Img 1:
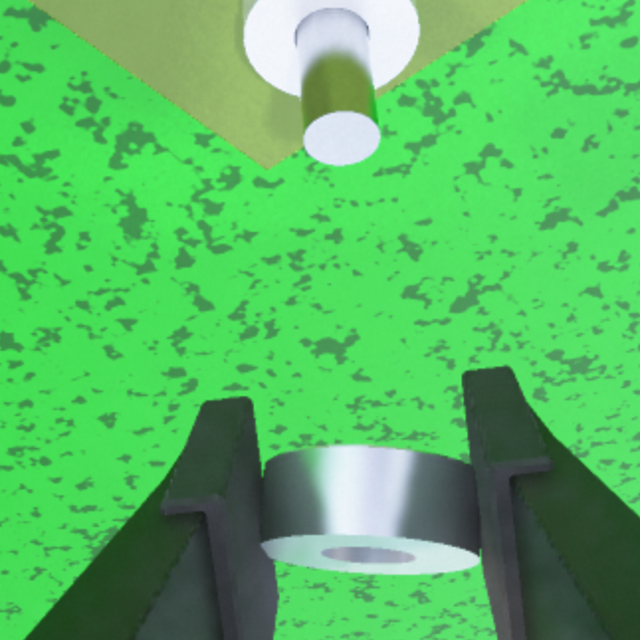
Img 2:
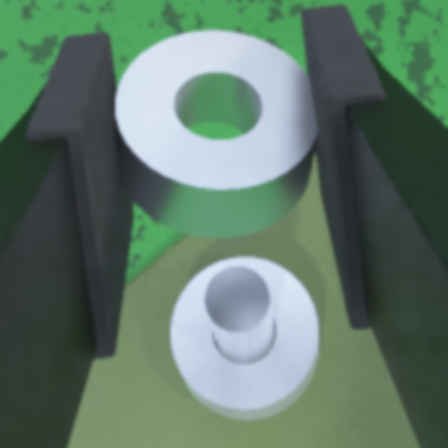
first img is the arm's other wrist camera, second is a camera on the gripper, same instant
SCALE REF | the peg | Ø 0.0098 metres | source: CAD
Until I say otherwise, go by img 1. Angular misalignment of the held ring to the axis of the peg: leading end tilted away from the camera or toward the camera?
Toward

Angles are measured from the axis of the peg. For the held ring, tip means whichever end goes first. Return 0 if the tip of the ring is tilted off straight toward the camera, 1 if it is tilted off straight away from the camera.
0

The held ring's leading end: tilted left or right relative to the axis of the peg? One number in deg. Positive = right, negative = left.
8

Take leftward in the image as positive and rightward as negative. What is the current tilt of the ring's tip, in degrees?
-8°

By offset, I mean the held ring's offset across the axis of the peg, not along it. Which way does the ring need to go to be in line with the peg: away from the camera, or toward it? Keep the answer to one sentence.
It needs to go toward the camera.

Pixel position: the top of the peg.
[342, 139]

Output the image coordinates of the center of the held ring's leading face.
[372, 471]

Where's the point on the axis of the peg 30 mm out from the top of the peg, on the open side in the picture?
[360, 328]

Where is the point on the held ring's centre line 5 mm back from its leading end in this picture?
[370, 516]

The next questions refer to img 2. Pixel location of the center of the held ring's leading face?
[213, 155]

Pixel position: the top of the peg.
[237, 298]

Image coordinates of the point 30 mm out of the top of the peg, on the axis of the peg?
[223, 236]

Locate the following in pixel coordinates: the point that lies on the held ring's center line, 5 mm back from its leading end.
[216, 128]

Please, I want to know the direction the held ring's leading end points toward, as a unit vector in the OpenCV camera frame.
[-0.06, 0.76, 0.64]

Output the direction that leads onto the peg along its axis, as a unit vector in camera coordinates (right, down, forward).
[0.08, 0.53, 0.85]

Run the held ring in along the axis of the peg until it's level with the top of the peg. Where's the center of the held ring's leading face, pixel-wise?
[236, 266]

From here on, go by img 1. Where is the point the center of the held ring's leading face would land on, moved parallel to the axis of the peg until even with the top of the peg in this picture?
[343, 164]

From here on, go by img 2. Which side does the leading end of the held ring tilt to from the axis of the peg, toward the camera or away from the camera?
Toward

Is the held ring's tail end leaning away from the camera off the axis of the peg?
Yes

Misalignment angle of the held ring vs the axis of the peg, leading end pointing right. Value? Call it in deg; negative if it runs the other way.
-11

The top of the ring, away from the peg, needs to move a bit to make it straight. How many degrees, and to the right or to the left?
11° to the left
